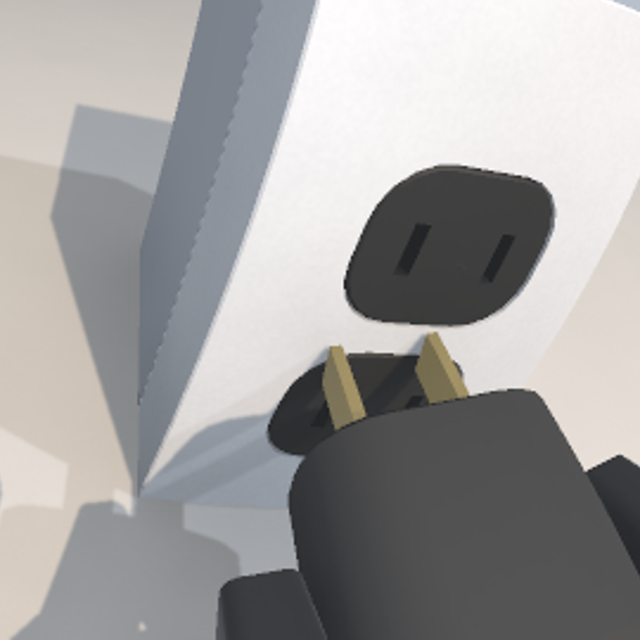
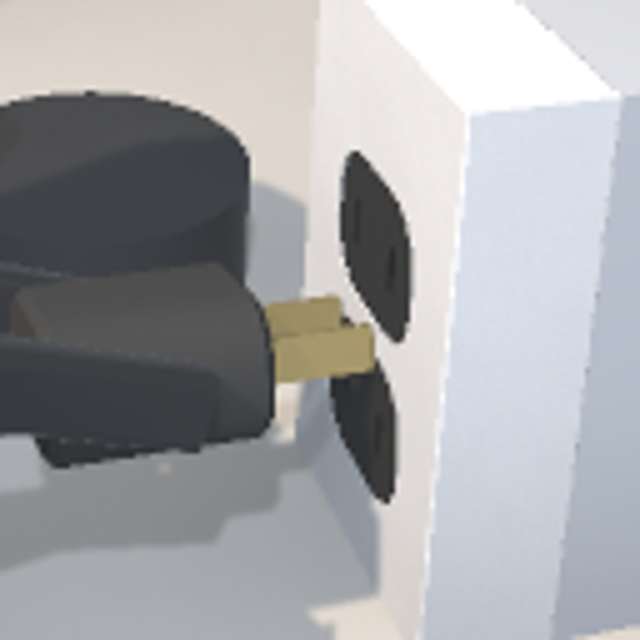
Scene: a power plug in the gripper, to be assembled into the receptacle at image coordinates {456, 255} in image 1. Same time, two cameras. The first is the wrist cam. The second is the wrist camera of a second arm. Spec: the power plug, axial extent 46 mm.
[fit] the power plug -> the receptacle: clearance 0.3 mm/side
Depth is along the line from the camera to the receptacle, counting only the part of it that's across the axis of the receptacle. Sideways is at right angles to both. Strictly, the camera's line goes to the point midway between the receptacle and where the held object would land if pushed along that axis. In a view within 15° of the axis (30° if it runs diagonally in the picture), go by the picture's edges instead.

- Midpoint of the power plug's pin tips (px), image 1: [379, 356]
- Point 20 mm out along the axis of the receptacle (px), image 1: [536, 374]
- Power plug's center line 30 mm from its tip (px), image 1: [456, 563]
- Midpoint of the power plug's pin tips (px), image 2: [356, 331]
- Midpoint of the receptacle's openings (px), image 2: [373, 246]
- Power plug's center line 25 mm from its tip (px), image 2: [183, 355]
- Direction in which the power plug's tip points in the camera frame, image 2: [0.96, -0.09, 0.26]
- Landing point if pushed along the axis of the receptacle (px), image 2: [357, 331]
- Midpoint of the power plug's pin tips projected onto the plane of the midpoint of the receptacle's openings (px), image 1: [378, 355]
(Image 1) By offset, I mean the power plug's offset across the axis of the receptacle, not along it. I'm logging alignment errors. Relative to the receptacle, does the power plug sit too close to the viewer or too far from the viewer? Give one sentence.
It sits too far from the viewer.
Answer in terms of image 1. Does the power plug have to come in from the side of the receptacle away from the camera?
Yes
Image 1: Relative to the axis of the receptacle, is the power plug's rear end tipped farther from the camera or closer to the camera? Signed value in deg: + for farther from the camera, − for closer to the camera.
0
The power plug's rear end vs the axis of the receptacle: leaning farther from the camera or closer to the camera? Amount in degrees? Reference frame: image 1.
0 degrees
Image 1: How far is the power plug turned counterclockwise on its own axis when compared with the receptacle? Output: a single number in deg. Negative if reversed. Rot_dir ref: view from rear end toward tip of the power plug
+14
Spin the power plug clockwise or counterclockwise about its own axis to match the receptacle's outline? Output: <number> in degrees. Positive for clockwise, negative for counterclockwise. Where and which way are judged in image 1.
+14
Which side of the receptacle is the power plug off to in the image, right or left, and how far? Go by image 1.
Left, 13.8 mm
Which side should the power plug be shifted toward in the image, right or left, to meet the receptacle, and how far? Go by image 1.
Right, 13.8 mm
